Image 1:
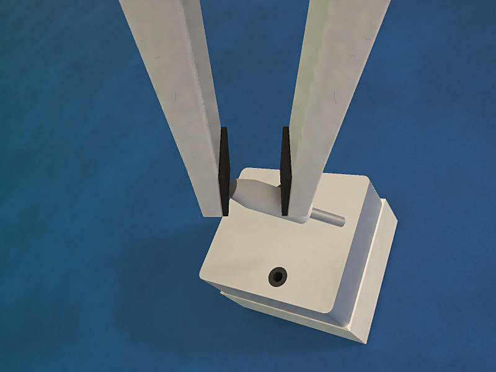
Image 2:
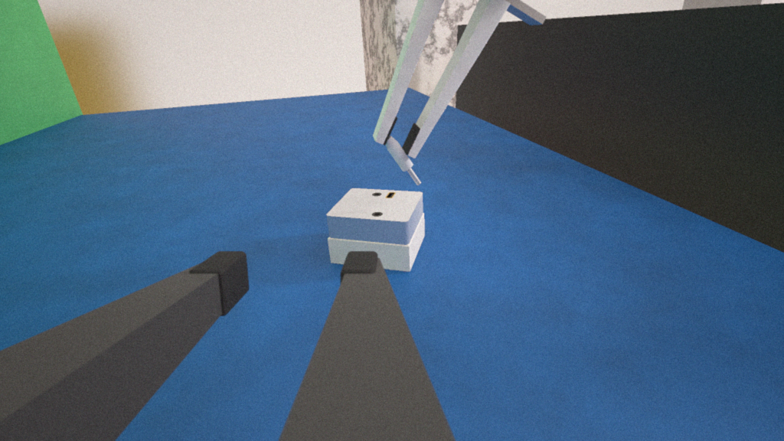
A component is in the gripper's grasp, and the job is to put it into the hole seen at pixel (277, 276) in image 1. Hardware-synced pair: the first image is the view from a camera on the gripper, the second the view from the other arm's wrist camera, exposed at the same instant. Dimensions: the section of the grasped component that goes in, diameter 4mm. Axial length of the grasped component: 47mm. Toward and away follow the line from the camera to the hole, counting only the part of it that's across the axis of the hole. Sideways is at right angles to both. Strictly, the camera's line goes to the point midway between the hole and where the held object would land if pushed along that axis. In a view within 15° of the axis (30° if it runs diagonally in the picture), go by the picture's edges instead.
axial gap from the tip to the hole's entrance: 2.0 cm

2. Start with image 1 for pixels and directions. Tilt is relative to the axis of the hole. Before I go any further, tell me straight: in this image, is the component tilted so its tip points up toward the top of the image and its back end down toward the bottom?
Yes

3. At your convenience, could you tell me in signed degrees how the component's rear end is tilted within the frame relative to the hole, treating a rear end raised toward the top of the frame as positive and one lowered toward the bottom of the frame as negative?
-25°
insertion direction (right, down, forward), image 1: [0.49, 0.49, 0.72]
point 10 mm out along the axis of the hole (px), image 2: [376, 203]
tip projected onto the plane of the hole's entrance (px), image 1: [359, 243]
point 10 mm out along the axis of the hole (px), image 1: [267, 268]

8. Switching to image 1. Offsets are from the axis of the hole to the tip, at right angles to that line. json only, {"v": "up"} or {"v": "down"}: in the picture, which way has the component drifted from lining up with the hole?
{"v": "up"}

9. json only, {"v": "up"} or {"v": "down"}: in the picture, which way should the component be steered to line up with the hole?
{"v": "down"}

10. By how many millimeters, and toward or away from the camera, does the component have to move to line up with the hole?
17 mm away from the camera.

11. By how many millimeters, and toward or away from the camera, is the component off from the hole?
17 mm toward the camera.
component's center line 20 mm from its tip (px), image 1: [299, 208]

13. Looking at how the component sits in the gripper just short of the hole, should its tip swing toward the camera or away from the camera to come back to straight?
Its tip should swing 20° away from the camera.

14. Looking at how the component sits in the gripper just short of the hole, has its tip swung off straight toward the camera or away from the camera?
Its tip has swung 20° toward the camera.
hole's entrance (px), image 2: [377, 214]
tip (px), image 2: [419, 184]
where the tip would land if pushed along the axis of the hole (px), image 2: [419, 206]
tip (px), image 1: [342, 222]

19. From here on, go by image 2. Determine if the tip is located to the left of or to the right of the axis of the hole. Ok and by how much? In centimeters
3.6 cm right
